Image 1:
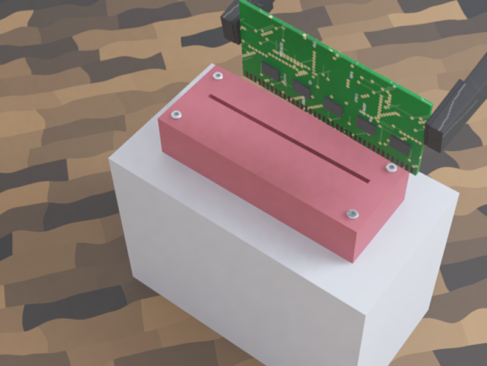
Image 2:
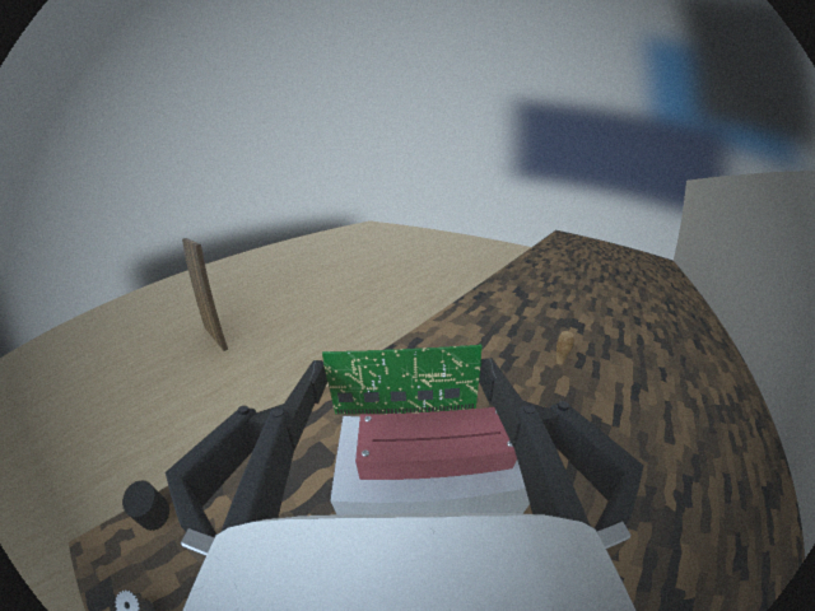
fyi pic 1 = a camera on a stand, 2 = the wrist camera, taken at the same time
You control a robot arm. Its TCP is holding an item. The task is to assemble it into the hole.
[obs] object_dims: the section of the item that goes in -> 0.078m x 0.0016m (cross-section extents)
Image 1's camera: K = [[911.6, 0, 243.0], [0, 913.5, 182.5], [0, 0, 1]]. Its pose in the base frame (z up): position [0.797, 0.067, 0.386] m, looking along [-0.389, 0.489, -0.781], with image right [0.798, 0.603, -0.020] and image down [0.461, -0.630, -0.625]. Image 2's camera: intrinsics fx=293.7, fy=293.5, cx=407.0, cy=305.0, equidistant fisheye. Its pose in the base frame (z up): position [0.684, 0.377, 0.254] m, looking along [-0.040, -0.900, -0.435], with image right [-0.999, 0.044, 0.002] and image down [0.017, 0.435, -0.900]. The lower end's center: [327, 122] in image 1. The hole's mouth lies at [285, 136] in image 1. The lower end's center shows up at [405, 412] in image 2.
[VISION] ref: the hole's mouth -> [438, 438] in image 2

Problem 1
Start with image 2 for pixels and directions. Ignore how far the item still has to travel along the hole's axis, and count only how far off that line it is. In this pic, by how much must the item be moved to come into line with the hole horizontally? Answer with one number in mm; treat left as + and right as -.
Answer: -19.7 mm

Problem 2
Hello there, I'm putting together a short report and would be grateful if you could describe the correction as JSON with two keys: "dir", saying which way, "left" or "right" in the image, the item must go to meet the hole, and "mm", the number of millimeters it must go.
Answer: {"dir": "right", "mm": 19.7}

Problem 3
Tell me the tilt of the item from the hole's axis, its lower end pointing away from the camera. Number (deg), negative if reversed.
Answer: -4

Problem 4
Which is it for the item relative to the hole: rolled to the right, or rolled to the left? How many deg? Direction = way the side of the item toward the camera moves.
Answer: 1° left
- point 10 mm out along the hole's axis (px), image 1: [286, 119]
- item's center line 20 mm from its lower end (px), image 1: [329, 88]
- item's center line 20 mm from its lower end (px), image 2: [403, 383]
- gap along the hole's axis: 22.4 mm
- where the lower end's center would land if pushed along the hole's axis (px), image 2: [405, 437]
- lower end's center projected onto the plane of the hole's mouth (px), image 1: [324, 161]

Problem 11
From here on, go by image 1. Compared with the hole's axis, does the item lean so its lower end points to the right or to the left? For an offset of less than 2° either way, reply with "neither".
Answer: neither
